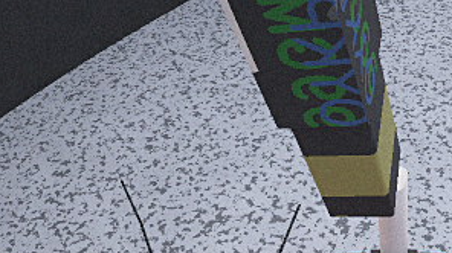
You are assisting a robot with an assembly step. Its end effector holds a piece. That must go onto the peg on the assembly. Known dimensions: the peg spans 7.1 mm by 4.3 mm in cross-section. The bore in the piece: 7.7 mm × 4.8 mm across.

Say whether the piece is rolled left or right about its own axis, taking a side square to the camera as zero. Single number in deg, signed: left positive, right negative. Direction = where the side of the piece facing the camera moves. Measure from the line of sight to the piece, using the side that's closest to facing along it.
21
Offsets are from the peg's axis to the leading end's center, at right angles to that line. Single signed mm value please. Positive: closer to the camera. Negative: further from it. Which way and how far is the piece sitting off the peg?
4.2
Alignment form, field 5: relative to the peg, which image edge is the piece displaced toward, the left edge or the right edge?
Left edge
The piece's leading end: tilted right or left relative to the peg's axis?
Right
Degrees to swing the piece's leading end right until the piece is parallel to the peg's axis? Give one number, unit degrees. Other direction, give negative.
-8
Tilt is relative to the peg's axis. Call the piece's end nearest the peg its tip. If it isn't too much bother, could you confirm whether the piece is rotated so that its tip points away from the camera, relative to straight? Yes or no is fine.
Yes
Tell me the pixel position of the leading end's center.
[366, 182]
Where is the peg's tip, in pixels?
[392, 178]
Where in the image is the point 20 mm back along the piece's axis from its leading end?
[336, 91]
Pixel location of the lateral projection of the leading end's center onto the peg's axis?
[392, 164]
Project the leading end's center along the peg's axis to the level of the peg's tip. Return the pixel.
[366, 196]
